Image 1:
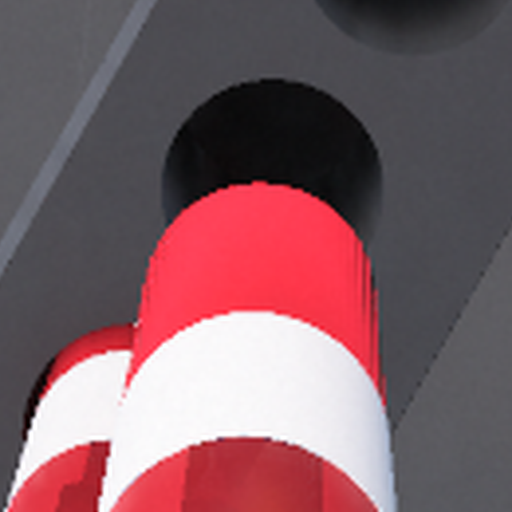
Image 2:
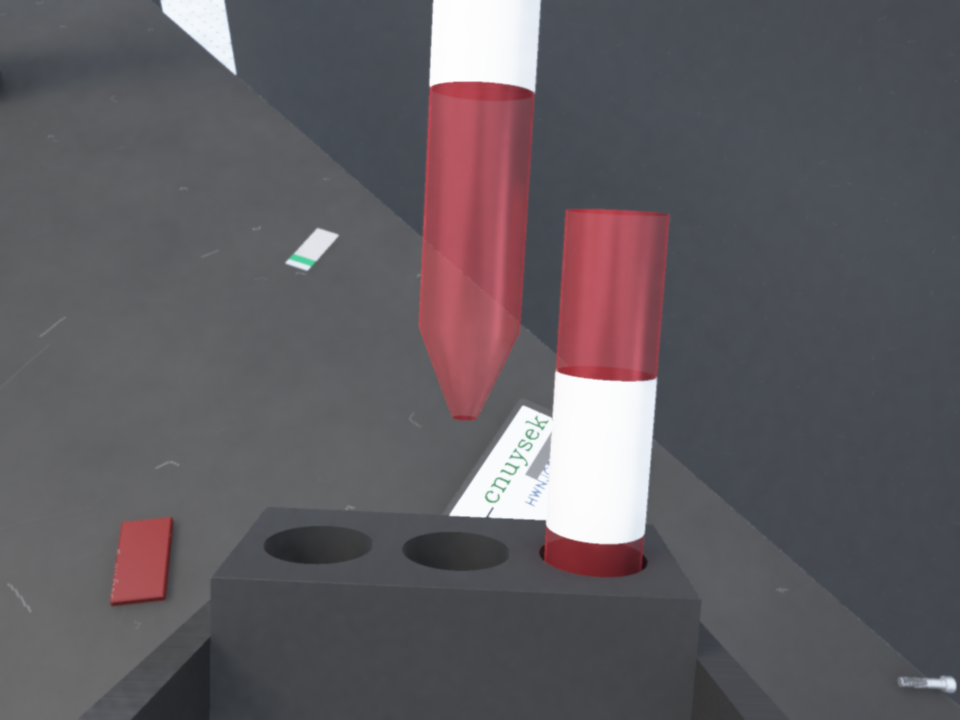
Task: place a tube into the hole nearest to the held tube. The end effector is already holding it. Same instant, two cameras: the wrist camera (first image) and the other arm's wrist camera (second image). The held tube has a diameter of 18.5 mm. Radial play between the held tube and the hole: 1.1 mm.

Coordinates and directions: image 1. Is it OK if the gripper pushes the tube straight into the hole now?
Yes. It's lined up and straight, so guide it straight in.
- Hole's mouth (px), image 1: (272,190)
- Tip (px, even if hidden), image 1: (262,251)
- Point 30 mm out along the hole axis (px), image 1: (269,261)
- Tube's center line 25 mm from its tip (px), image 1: (258,324)
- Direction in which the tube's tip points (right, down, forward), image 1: [0.01, -0.03, 1.00]
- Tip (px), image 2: (464,418)
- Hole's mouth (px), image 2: (456,550)
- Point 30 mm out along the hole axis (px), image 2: (463,395)
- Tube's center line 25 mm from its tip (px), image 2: (471,283)
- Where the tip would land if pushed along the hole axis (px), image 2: (458,551)
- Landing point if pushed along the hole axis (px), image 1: (266,190)
